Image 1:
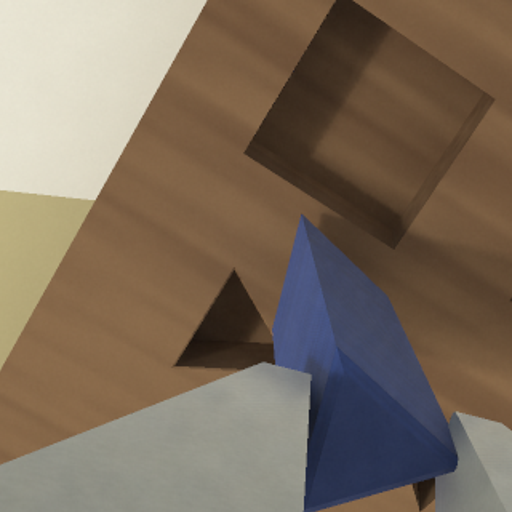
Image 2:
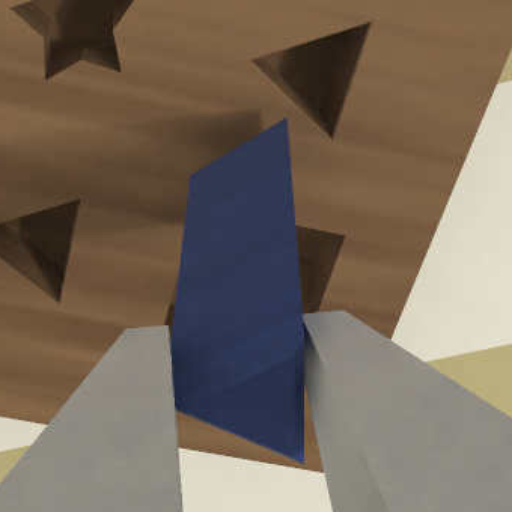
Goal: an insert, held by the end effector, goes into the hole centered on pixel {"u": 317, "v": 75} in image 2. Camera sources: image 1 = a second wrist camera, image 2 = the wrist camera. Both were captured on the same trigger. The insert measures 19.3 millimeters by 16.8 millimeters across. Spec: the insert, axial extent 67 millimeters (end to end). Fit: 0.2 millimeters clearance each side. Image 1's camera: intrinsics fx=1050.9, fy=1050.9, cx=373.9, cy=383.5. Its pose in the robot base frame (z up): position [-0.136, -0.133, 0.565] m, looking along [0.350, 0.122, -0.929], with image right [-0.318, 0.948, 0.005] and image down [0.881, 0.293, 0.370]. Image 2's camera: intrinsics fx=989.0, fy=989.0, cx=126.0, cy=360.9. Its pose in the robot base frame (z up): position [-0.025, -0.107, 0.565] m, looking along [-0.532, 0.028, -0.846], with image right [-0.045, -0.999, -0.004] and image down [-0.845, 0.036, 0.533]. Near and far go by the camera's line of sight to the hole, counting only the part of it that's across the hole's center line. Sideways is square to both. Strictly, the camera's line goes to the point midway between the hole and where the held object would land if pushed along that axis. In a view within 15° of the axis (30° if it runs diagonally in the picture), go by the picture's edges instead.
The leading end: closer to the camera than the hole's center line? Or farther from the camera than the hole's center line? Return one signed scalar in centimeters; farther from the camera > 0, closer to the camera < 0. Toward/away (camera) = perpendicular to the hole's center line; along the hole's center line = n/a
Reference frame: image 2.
0.98
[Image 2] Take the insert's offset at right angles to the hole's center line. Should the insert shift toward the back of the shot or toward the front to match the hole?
Toward the front
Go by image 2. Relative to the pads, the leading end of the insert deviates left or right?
right
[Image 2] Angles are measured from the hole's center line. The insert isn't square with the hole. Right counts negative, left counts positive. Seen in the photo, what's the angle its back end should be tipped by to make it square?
-6°
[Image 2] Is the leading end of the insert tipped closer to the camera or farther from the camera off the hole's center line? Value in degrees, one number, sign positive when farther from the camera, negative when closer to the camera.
-1
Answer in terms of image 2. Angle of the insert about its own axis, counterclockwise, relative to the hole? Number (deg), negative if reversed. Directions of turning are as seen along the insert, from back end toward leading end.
18
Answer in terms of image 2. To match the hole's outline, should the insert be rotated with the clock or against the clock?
with
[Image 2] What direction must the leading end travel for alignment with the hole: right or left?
right
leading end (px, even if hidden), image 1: (320, 278)
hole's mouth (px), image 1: (233, 337)
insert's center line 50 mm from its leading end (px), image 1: (350, 389)
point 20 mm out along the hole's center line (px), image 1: (217, 381)
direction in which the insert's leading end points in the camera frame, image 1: [-0.12, -0.35, 0.93]
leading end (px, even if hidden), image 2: (254, 169)
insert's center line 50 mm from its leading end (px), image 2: (256, 328)
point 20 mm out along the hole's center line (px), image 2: (338, 113)
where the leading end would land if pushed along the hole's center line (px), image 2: (252, 163)
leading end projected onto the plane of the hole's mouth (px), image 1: (320, 273)
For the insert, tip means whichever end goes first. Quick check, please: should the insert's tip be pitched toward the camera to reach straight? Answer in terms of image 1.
Yes
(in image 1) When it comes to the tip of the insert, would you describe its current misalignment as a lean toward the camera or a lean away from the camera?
Away
